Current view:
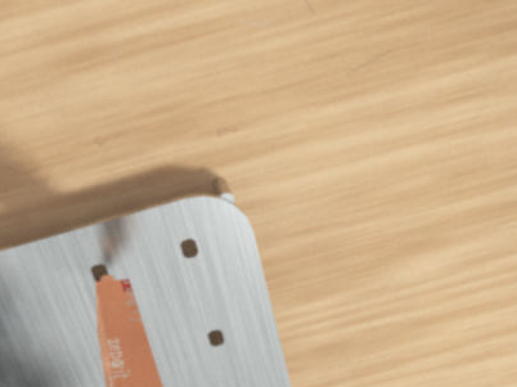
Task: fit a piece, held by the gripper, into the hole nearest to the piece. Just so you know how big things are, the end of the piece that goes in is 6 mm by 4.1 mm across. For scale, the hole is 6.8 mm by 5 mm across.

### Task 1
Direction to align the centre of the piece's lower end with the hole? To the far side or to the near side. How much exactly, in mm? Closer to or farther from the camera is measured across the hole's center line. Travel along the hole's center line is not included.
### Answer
Far side, 1.0 mm
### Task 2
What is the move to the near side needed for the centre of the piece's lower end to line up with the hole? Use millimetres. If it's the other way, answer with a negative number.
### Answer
-1.0
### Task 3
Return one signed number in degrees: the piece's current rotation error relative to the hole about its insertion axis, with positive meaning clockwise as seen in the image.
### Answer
16
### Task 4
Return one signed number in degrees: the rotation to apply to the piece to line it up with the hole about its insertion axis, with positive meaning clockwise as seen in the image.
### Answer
-16
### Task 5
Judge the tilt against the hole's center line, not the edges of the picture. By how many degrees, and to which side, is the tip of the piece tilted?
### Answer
6° to the left
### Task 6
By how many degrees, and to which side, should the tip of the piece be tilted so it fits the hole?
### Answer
6° to the right
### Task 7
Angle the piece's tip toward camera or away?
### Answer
toward
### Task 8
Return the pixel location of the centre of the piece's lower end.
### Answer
[107, 283]
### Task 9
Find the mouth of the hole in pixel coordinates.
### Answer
[100, 273]
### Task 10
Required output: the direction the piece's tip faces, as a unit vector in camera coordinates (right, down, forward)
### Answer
[-0.17, -0.27, 0.95]
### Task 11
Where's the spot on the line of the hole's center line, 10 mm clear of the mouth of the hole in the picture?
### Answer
[99, 291]
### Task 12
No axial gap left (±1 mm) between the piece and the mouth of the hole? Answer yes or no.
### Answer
No
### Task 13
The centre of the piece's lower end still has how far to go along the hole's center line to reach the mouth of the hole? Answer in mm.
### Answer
7.2 mm
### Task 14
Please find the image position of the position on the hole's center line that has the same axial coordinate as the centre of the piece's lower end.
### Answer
[99, 286]
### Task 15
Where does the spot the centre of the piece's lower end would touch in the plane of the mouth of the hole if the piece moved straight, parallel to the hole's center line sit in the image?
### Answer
[108, 271]
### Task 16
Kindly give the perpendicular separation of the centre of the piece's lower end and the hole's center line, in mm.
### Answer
2.7 mm
